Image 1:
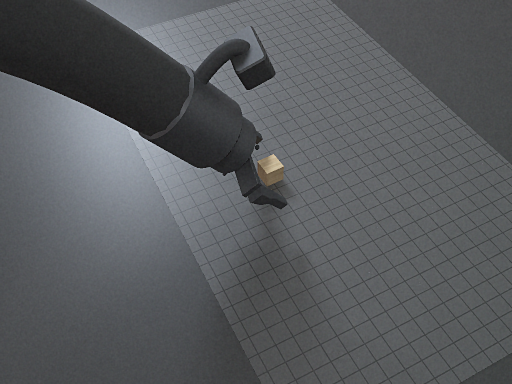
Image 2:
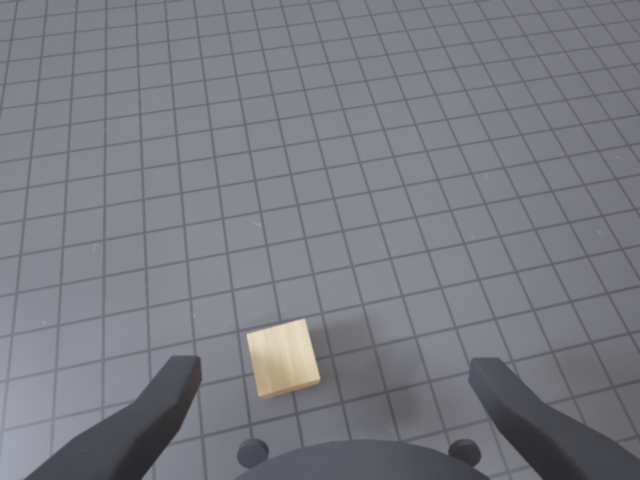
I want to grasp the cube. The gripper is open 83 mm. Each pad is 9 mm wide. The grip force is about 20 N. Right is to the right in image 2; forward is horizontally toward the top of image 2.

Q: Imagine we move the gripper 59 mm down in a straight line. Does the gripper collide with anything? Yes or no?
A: Yes
